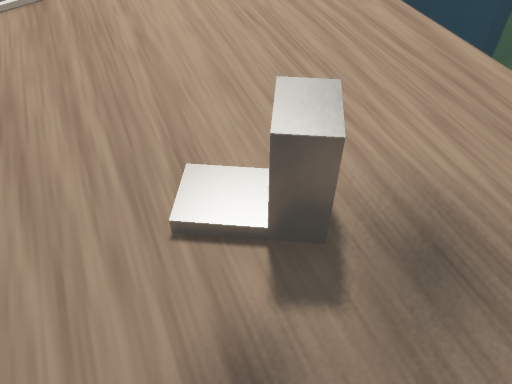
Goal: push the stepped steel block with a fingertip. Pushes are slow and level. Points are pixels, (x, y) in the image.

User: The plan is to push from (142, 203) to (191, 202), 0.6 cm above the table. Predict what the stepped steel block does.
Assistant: It slides along with almost no turn.
